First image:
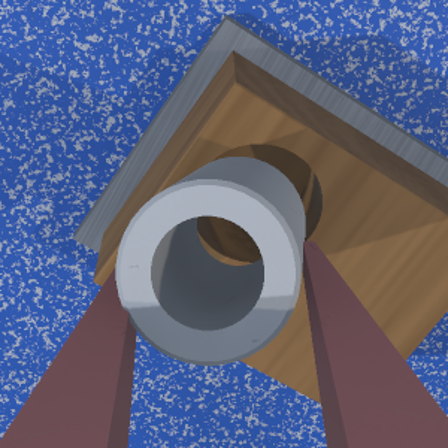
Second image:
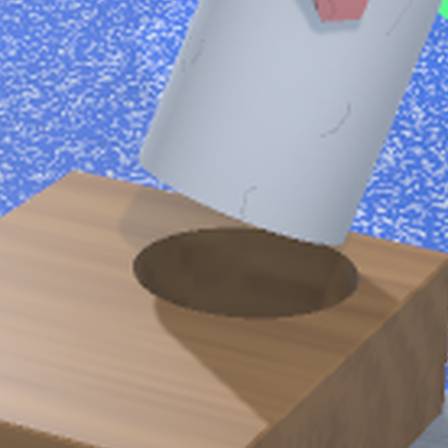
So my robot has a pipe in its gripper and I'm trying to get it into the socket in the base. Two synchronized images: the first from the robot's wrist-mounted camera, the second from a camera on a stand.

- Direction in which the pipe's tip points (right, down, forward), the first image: [0.04, 0.01, 1.00]
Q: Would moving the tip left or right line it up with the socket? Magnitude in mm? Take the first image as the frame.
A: 5 mm right
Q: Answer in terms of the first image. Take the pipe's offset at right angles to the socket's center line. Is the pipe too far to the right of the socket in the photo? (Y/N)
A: N
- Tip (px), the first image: x=238, y=224
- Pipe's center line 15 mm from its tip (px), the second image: x=281, y=96
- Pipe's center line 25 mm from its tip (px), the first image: x=227, y=241
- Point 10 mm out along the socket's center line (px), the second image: x=249, y=202
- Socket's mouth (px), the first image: x=257, y=204
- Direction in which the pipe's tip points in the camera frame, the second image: [-0.36, 0.92, 0.17]
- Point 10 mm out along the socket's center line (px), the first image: x=259, y=225
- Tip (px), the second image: x=241, y=198
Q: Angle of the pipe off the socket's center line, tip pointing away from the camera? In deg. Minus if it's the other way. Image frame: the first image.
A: 20.8
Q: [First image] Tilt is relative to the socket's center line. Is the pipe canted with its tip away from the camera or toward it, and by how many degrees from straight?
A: Tip away from the camera, 20.8°
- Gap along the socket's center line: 9 mm
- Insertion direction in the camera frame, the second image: [-0.03, 0.94, 0.34]
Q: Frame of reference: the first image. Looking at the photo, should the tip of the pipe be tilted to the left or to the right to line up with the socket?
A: To the left.
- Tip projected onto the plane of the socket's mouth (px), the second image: x=238, y=257
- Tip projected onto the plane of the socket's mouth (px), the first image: x=236, y=206
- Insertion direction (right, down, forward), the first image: [-0.08, -0.33, 0.94]
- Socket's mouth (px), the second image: x=245, y=271
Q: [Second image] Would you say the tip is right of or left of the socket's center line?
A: Left
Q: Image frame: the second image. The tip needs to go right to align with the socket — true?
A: Yes
